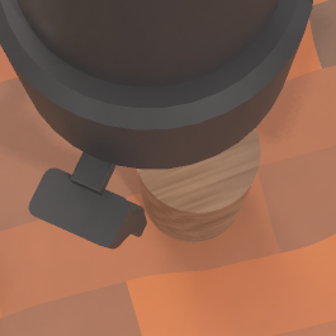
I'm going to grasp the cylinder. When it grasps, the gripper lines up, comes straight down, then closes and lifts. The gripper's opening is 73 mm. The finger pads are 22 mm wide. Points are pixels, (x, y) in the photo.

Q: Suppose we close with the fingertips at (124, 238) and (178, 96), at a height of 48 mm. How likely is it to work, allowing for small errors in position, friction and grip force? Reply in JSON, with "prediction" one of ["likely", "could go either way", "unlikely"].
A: {"prediction": "could go either way"}
